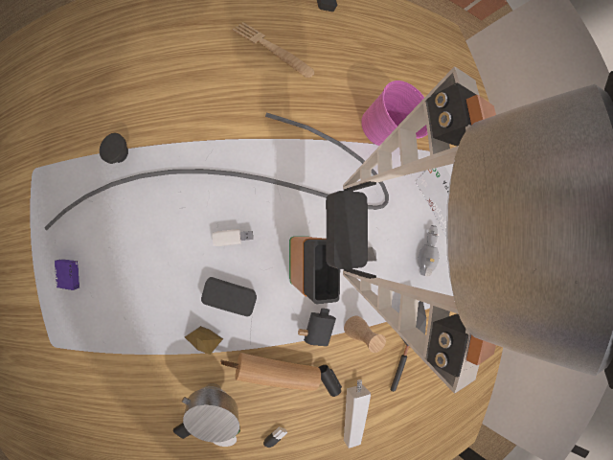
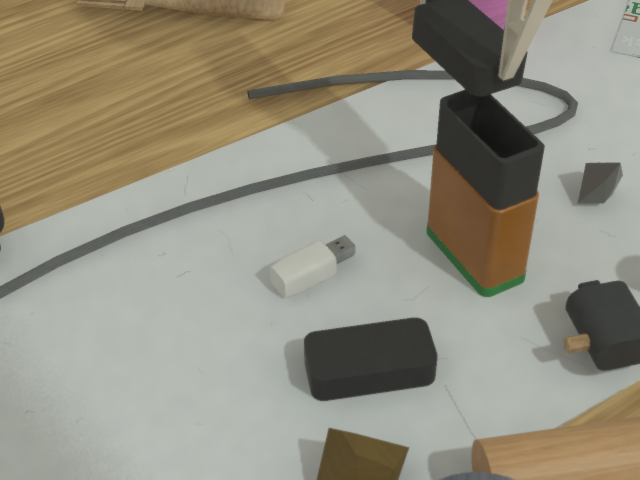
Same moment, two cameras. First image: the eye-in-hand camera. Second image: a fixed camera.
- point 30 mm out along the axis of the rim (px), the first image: [344, 280]
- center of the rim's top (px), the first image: [327, 272]
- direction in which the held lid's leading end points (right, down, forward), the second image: [-0.03, 0.73, 0.69]
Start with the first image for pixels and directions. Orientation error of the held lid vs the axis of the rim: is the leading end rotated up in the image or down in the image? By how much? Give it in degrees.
down, 0.8 deg
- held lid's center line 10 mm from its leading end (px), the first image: [349, 229]
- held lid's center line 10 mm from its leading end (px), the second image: [468, 37]
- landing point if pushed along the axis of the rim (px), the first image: [337, 229]
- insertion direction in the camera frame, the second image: [0.01, 0.71, 0.71]
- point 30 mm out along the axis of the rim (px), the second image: [499, 59]
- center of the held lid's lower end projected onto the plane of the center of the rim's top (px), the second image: [464, 75]
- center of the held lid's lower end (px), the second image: [465, 58]
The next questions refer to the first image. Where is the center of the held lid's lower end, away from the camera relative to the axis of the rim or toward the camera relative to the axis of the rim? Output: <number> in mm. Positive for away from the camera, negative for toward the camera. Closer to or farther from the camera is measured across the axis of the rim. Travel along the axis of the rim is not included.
0.5
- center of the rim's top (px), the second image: [491, 122]
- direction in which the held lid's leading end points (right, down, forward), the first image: [-0.33, 0.00, 0.94]
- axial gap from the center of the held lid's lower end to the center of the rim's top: 8.6 mm
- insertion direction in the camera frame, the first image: [-0.28, 0.00, 0.96]
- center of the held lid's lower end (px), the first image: [342, 229]
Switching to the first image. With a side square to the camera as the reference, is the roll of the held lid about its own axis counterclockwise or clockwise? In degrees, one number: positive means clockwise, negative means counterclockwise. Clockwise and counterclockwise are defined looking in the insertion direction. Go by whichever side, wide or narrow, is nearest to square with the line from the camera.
-0.3
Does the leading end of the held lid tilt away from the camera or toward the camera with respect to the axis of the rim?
toward
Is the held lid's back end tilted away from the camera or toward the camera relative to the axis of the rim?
away
